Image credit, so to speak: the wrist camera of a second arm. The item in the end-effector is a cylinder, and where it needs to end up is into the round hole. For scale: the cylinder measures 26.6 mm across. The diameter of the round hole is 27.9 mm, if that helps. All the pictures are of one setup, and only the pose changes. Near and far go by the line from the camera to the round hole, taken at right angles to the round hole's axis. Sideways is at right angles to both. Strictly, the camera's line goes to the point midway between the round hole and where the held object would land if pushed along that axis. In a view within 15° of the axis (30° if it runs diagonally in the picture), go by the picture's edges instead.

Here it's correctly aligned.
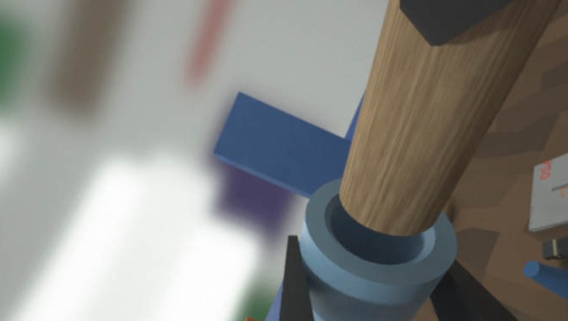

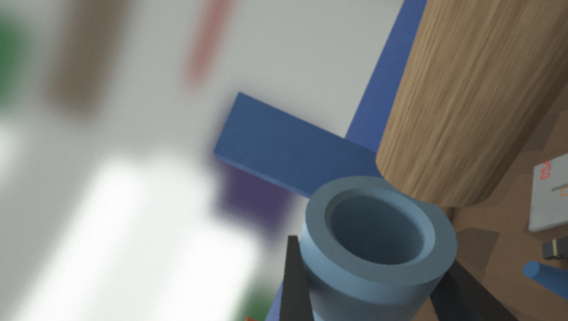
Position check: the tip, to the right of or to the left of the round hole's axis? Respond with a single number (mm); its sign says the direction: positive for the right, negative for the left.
6.9

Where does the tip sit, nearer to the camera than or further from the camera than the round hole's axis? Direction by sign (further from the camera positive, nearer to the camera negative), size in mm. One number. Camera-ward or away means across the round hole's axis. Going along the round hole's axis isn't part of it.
-0.8

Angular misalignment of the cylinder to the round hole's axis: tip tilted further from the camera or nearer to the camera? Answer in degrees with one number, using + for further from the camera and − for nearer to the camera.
0

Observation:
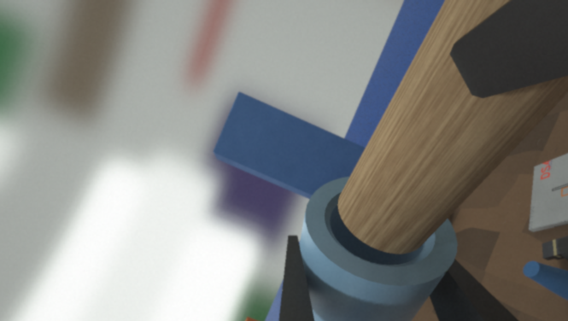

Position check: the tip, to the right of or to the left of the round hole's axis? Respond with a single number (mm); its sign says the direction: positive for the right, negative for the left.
0.2

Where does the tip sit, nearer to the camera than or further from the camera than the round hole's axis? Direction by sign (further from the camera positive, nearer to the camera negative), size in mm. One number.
0.1

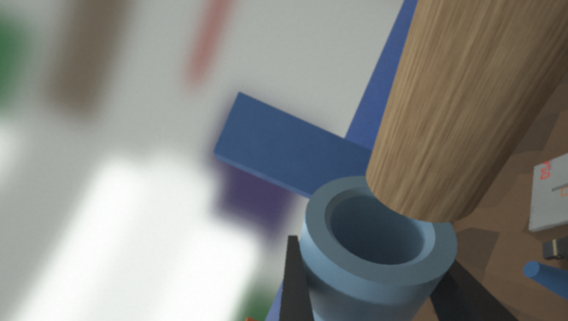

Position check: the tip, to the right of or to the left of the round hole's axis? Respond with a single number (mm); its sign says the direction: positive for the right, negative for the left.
5.8

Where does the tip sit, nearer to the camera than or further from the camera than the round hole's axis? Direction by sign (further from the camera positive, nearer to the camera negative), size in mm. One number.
-1.2

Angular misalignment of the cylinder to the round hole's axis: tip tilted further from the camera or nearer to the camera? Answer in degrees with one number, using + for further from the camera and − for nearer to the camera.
2

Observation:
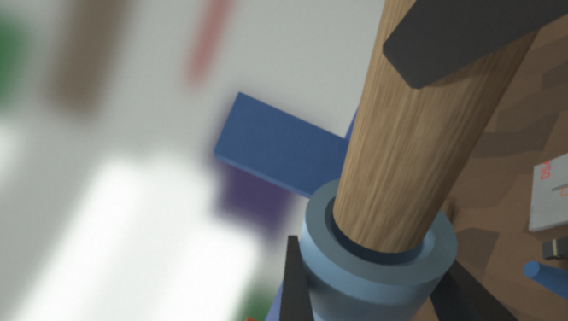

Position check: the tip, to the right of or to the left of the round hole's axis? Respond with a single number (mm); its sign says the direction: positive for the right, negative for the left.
-0.5

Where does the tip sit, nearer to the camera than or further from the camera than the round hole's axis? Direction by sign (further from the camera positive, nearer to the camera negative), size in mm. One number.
0.1

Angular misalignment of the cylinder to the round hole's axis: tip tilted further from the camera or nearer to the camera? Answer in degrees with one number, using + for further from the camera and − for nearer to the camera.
0

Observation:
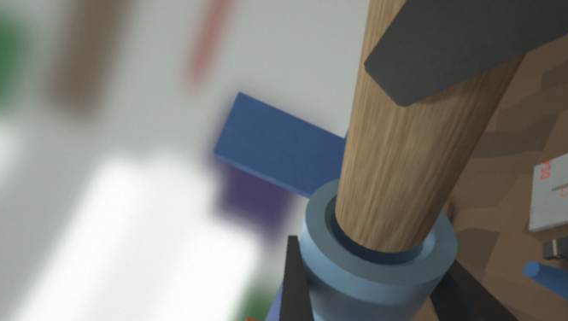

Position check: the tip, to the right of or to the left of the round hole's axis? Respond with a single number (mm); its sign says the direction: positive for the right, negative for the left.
0.0

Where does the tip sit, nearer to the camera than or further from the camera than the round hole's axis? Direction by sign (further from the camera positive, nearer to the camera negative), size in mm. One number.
0.0

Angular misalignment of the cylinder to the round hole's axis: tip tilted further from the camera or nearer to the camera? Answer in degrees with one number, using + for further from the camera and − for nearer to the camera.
7

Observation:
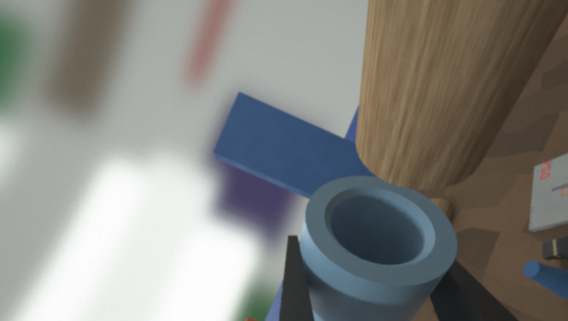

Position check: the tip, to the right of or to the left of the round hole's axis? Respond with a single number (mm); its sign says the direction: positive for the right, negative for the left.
1.2

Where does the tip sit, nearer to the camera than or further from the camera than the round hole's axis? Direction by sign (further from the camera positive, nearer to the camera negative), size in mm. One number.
-4.2

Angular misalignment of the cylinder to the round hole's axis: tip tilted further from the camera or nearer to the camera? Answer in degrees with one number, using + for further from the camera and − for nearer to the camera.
17

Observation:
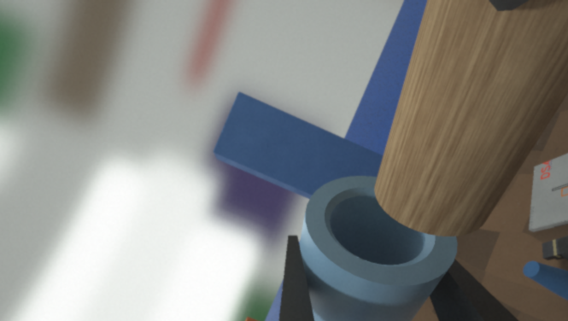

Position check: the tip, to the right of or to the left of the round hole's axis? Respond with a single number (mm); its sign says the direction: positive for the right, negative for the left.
9.0

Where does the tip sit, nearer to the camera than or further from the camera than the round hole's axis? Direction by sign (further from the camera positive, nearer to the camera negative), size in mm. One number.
-1.4
